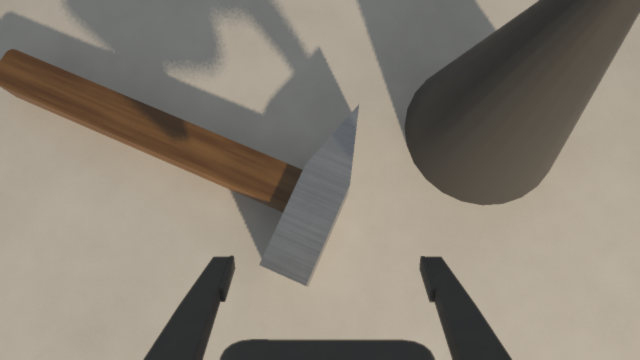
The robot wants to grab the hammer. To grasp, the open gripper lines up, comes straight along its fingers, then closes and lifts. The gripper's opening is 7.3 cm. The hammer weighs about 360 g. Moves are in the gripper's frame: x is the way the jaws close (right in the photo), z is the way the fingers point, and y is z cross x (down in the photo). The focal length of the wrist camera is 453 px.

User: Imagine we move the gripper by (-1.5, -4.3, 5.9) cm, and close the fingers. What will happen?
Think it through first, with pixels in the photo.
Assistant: Open fingertips: (217, 112) and (372, 112)
Their height above the table: 3.6 cm
Way in: clear.
Between the pads: nothing. They close 1.4 cm short of it.
Answer: The fingers miss it, and close on air.

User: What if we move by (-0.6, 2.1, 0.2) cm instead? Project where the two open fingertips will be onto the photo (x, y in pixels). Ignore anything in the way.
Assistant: (225, 298) and (399, 299)

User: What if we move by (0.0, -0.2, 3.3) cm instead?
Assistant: (247, 215) and (406, 215)

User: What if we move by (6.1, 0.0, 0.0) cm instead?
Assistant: (389, 261) and (575, 262)

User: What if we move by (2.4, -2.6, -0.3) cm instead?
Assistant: (291, 207) and (493, 207)

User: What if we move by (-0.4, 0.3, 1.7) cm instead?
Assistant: (234, 244) and (402, 244)

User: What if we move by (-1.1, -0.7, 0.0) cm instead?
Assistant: (205, 247) and (392, 247)

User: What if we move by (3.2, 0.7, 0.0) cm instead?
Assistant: (314, 276) and (497, 277)
